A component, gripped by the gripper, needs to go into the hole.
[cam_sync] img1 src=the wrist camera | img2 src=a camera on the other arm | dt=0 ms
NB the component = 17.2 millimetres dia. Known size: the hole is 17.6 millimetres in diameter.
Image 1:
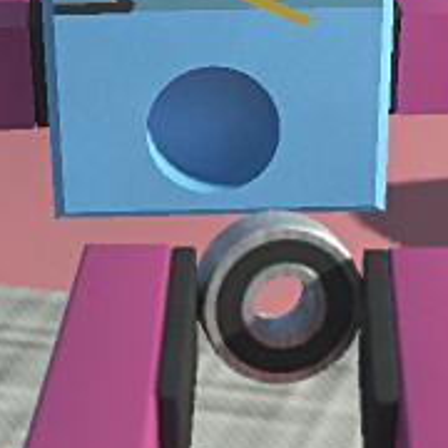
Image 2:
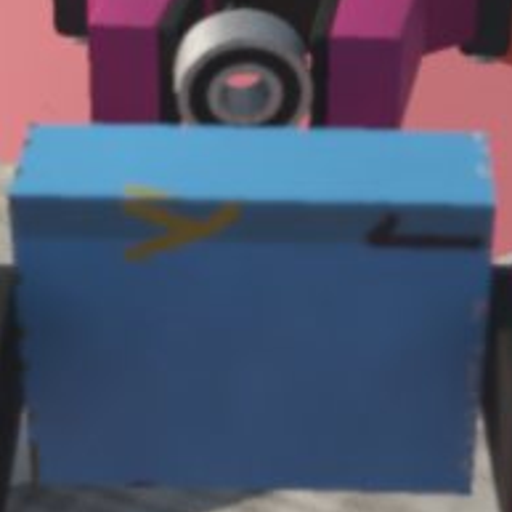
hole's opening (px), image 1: (213, 130)
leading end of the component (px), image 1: (272, 288)
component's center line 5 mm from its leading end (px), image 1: (281, 302)
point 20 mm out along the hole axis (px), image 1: (219, 190)
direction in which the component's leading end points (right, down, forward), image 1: [-0.17, -0.34, 0.92]
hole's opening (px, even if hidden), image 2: (265, 300)
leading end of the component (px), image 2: (245, 95)
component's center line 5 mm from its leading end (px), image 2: (242, 73)
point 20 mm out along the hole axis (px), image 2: (272, 207)
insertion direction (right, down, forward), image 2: [-0.04, 0.56, -0.83]
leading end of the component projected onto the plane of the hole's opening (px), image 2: (223, 295)
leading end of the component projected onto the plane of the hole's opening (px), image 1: (247, 126)
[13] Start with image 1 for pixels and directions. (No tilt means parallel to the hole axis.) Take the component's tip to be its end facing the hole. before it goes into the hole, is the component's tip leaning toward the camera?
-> no
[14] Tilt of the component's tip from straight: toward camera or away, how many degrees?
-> Away, 9°
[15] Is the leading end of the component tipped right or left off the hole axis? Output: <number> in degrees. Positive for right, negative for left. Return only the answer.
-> -8
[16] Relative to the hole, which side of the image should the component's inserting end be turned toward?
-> Right
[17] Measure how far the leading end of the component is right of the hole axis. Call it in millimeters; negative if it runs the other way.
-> 4.5
